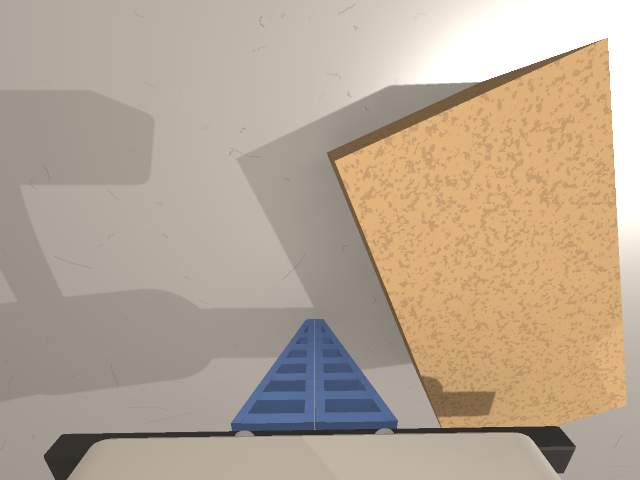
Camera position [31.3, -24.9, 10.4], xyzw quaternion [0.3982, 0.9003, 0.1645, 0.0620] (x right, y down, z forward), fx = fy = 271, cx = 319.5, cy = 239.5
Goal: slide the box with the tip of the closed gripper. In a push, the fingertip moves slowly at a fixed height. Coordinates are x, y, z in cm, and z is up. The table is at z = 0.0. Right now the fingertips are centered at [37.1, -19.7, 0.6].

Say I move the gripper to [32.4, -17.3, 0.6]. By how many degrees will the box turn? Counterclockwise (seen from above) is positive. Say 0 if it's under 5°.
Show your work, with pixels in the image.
The push goes from [314, 327] to [432, 292].
In the image, it goes mostly right.
The center of mass is at [467, 271]. Projected to the push's height, it's at [447, 254].
The push's line passes below the center of mass.
Pushing right, below the center of mass, turns it counterclockwise.
Answer: 29
